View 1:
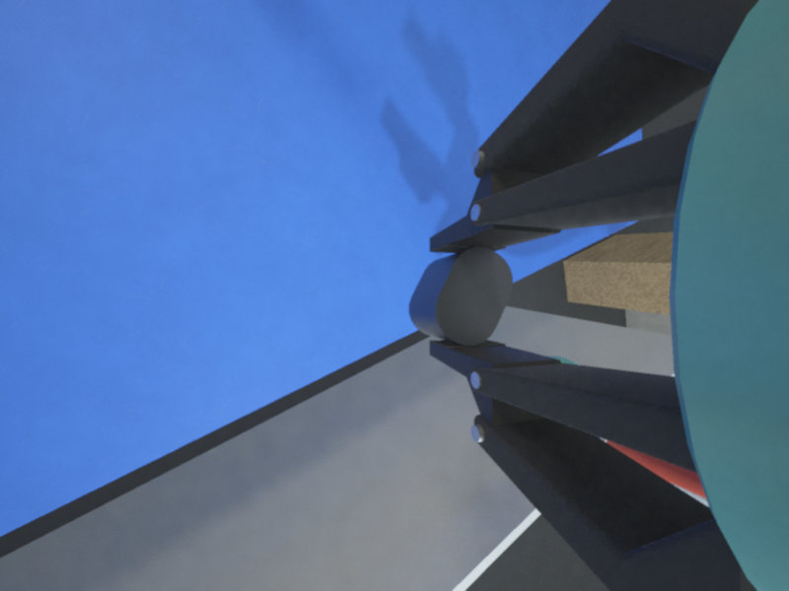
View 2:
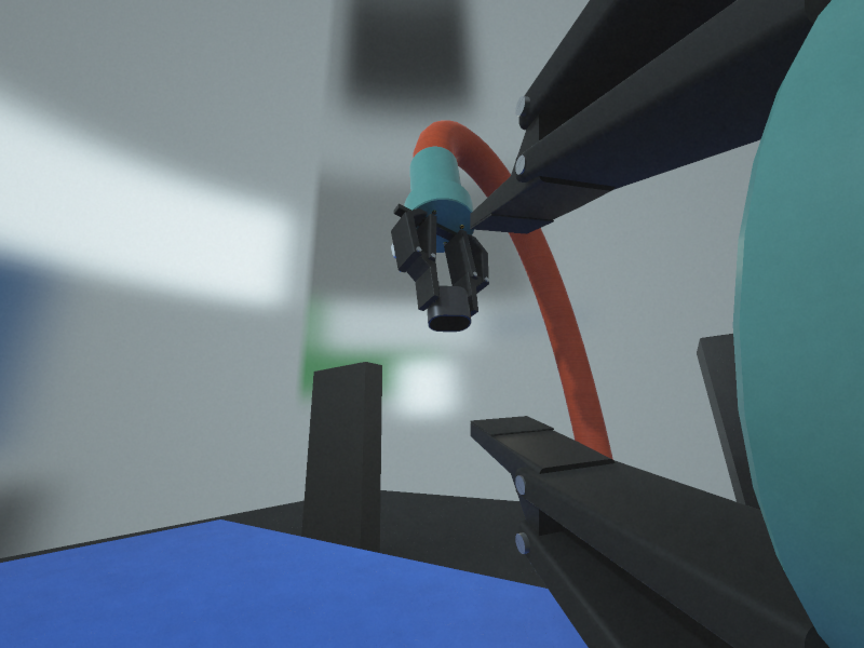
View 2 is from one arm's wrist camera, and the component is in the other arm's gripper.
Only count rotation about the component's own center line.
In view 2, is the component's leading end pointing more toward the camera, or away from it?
toward
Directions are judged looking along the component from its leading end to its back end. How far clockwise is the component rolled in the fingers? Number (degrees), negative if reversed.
-27.9
